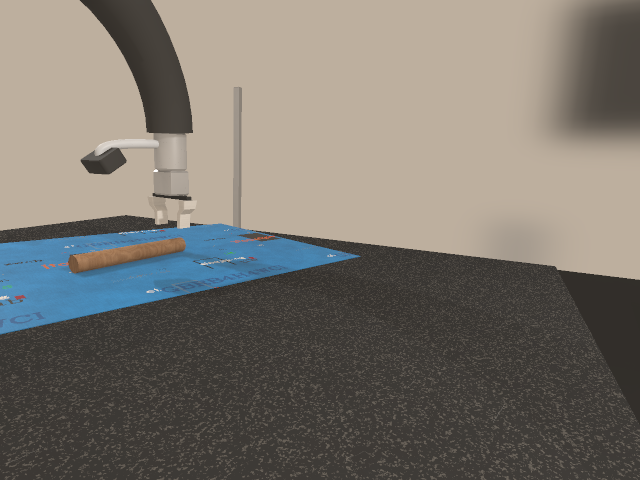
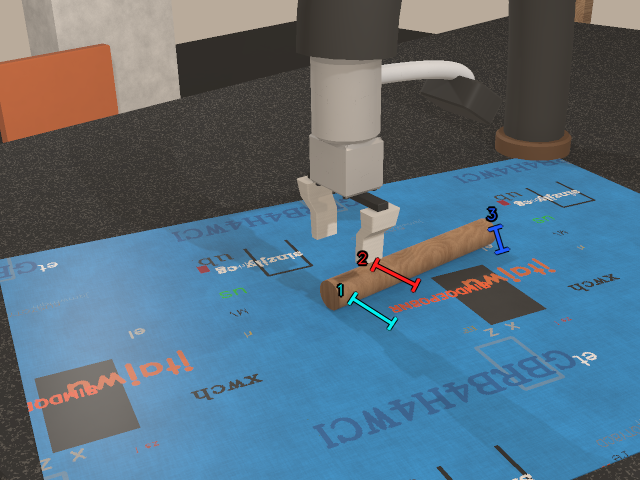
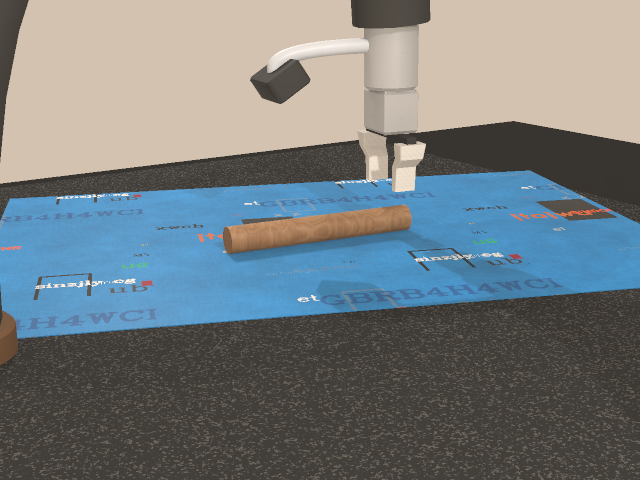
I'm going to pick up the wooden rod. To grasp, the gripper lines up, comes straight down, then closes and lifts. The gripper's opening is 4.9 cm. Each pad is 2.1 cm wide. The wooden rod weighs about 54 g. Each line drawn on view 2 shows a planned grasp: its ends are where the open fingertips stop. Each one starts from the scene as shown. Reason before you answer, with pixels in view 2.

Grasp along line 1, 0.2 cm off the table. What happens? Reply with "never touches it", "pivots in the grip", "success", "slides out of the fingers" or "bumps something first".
Open fingertips: (352, 298) and (392, 323)
Way in: a finger hits the wooden rod at (361, 269).
Answer: bumps something first

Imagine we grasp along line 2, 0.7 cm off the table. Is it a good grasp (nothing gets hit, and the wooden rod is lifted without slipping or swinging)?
Open fingertips: (375, 264) and (415, 285)
Way in: clear.
The fingers overlap it by 1.8 cm from their tips.
Width at the pads: 2.4 cm
Once gripped, the pads press on it head-on.
Weight: about 54 g
Center of mass: (413, 260), 2.2 cm horizontally from the middle of where it's gripped
The pads can hold that.
Answer: Yes
